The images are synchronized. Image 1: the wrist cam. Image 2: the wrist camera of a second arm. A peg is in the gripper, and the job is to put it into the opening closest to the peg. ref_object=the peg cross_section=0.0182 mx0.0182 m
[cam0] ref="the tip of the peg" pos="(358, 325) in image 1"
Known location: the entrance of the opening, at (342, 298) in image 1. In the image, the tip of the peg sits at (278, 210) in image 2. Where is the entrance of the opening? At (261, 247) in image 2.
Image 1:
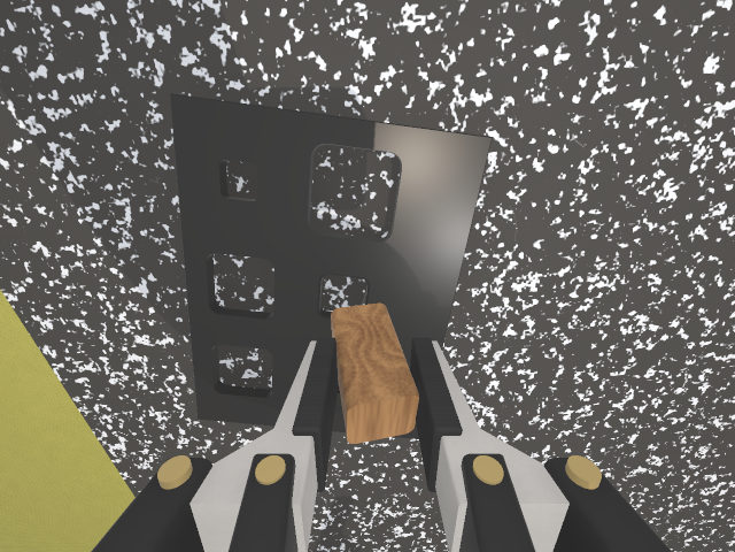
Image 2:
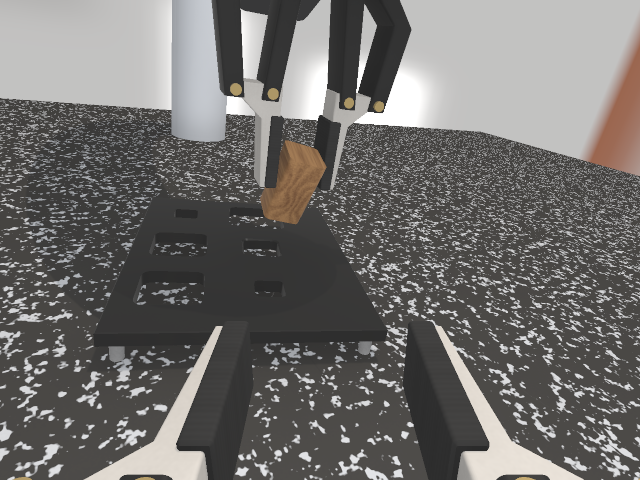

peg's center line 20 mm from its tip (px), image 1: (371, 375)
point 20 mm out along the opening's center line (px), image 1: (338, 322)
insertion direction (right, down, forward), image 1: [0.00, -0.34, 0.94]
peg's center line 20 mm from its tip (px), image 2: (294, 178)
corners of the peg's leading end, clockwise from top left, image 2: (259, 195), (291, 202), (298, 225), (264, 218)
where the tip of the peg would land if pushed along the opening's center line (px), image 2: (274, 247)
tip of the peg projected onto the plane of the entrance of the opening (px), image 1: (360, 299)
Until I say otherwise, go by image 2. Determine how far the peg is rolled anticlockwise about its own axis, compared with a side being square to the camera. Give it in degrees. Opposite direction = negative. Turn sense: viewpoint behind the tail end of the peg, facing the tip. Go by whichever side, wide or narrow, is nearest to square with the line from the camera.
25
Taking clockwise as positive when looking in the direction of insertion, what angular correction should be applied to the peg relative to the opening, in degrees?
7°
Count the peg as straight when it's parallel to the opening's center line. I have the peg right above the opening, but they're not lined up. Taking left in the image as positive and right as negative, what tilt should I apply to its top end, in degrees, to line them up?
16°
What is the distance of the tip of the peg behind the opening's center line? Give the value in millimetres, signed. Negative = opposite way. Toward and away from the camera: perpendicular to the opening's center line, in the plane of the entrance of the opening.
1
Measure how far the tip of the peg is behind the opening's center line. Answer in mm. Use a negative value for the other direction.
1
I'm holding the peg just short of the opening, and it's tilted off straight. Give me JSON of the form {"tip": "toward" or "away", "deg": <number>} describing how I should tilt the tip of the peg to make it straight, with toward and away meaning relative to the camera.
{"tip": "toward", "deg": 13}
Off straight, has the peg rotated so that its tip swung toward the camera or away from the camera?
Away from the camera
